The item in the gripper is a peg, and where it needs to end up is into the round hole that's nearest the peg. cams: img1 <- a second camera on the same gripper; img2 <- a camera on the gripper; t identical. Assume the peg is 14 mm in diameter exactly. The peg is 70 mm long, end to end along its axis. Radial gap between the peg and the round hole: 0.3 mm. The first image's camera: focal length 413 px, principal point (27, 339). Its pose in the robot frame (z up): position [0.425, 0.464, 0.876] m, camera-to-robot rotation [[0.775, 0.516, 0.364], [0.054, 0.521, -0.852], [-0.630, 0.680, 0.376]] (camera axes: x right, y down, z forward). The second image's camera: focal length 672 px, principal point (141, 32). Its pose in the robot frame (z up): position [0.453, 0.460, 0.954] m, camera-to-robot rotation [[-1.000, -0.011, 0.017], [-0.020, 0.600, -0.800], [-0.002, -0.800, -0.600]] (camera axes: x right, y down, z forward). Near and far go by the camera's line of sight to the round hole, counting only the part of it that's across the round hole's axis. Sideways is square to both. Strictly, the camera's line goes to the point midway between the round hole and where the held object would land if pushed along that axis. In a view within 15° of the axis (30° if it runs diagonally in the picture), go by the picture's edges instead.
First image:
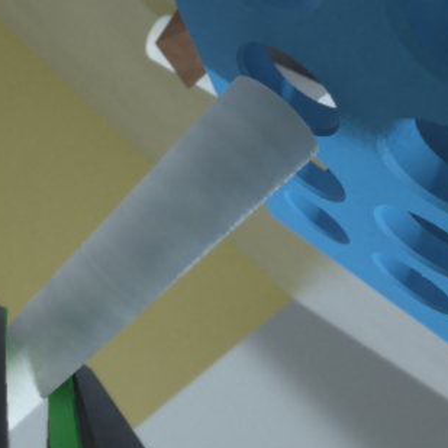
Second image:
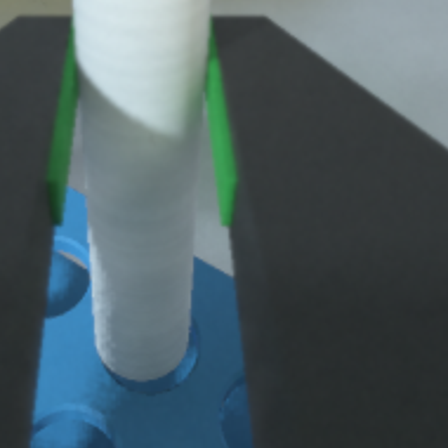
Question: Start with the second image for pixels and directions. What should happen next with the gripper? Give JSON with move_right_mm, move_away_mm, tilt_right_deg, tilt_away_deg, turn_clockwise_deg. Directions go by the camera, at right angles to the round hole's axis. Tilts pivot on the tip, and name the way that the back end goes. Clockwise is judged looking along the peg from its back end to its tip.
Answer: {"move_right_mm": 1.2, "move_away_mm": 0.4, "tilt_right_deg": 0, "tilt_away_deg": -3, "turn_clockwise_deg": 0}
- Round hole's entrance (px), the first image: (284, 91)
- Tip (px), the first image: (274, 117)
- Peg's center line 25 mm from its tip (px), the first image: (129, 260)
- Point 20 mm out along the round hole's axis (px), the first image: (163, 218)
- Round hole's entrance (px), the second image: (149, 341)
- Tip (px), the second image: (141, 334)
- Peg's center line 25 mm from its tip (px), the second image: (141, 221)
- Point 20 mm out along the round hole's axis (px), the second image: (150, 263)
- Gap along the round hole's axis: 2.5 mm
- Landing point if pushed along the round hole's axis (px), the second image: (141, 343)
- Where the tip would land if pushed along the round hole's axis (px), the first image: (292, 99)
